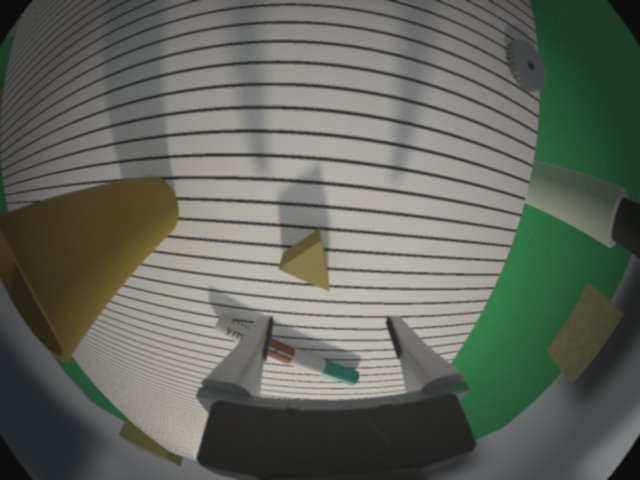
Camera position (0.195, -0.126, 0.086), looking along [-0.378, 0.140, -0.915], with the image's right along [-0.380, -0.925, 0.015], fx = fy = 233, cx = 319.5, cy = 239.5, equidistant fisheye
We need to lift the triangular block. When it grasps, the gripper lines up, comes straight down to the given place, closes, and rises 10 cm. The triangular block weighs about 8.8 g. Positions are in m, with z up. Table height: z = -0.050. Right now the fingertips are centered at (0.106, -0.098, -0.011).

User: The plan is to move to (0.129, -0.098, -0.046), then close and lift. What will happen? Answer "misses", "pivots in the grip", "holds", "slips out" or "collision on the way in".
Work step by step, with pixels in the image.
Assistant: Open fingertips: (265, 257) and (364, 259)
Their height above the table: 0.004 m
Way in: clear.
The fingers overlap it by 0.016 m from their tips.
Width at the pads: 0.028 m
Once gripped, the pads press on it about 5° from head-on.
Weight: about 8.8 g
Center of mass: (309, 260), 0.005 m horizontally from the middle of where it's gripped
The pads can hold that.
Answer: holds

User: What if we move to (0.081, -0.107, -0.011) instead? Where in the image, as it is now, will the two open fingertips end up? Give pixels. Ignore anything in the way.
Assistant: (306, 342) and (407, 338)

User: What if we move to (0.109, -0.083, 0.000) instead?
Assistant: (245, 335) and (363, 338)
